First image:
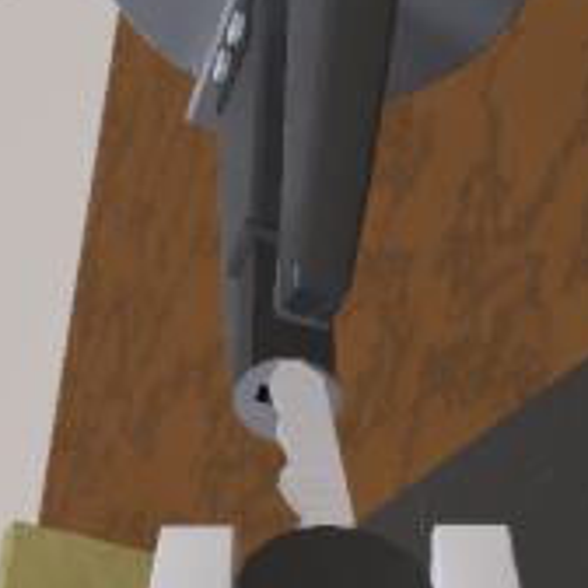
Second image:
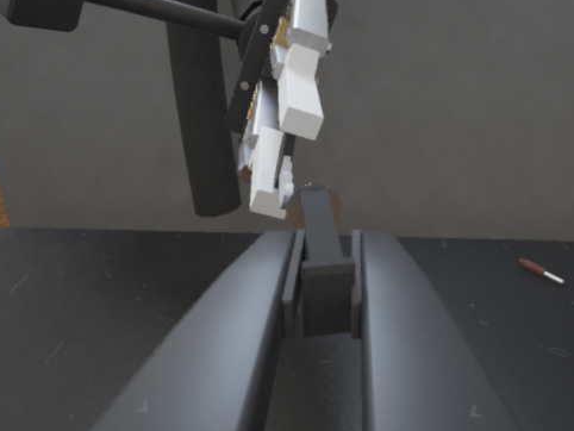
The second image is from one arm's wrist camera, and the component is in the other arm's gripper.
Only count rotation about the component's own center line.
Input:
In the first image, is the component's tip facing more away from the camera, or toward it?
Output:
Away
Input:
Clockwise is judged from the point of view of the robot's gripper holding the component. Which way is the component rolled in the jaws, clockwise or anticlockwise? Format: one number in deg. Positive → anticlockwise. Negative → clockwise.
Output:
-6.9
